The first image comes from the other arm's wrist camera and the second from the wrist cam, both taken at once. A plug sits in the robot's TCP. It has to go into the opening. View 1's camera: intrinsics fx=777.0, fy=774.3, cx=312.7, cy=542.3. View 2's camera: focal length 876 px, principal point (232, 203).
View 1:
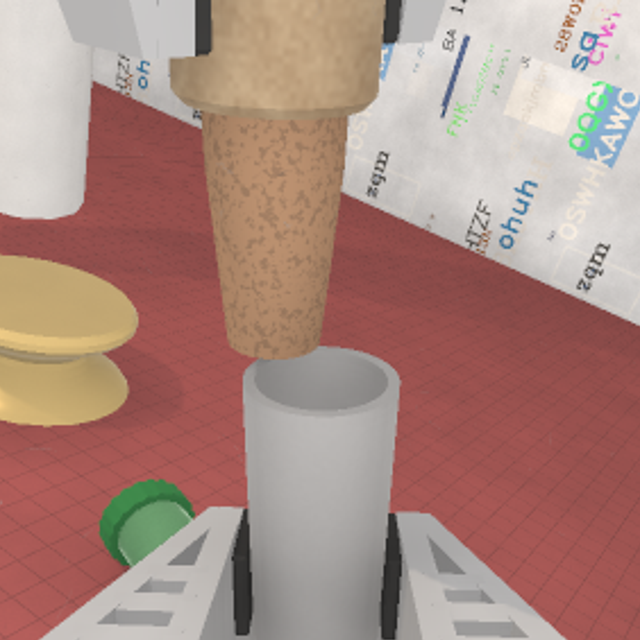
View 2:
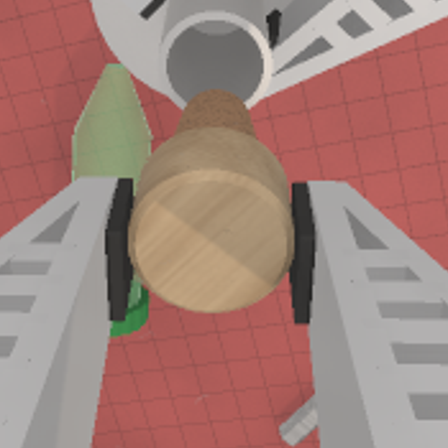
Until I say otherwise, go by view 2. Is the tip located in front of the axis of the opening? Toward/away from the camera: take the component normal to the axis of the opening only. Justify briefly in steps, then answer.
View 2: tip at (216, 121), opening at (215, 67)
View 1: tip at (274, 339), opening at (321, 378)
Let g be the gap along the axis, d the offset away from view 2's camera, and s the offset to the right in view 2
s ≈ 0.3 mm
In view 2 it looks 8.6 mm out along the axis: 0.35 g + 0.94 d = 8.6
In view 1 it looks 4.4 mm out along the axis: 0.9 g + 0.33 d - 0.29 s = 4.4
Solving: g = 1.9 mm, d = 8.4 mm
Final answer: No

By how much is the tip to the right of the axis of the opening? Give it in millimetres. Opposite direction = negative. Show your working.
Tip at (216, 121), opening at (215, 67)
Gap along the axis ≈ 1.9 mm
Pushed straight in, it lands at (216, 116)
Its miss has a component of 1.7 px to the right
Scale that way ≈ 6.34 px/mm
Offset = 1.7 / 6.34 = 0.3 mm
Final answer: 0.3
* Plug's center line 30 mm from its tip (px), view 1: (275, 39)
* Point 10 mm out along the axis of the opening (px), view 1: (323, 292)
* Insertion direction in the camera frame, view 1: [-0.01, 0.79, 0.61]
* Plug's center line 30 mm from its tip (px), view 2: (212, 211)
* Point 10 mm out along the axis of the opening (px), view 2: (214, 91)
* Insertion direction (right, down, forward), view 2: [-0.01, -0.49, 0.87]
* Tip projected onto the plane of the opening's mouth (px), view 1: (274, 354)
